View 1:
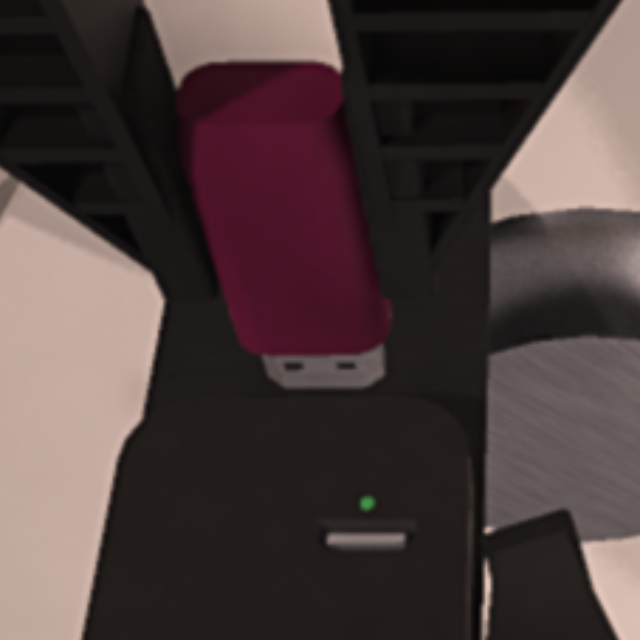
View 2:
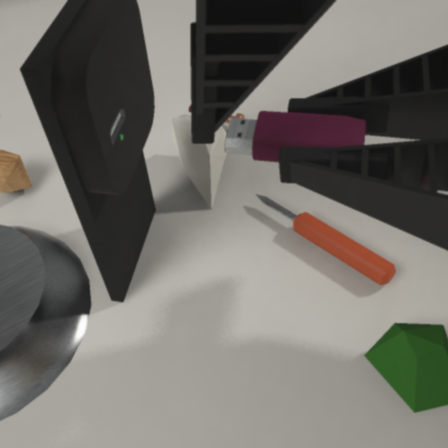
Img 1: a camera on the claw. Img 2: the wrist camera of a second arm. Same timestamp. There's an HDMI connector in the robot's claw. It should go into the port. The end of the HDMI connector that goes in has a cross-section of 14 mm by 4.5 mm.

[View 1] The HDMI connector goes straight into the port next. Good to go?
Yes. It's lined up and straight, so slide it straight in.
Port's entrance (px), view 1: (365, 535)
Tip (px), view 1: (326, 373)
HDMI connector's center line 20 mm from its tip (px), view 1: (299, 257)
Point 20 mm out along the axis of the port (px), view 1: (346, 457)
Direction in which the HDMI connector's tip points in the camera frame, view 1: [0.00, 0.52, 0.86]
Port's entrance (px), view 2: (117, 124)
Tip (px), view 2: (228, 133)
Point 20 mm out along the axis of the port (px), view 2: (174, 129)
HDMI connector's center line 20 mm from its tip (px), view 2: (290, 137)
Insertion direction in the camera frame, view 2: [-0.97, -0.12, 0.20]
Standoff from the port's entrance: 38 mm
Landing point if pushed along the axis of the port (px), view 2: (117, 124)
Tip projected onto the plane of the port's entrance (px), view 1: (365, 536)
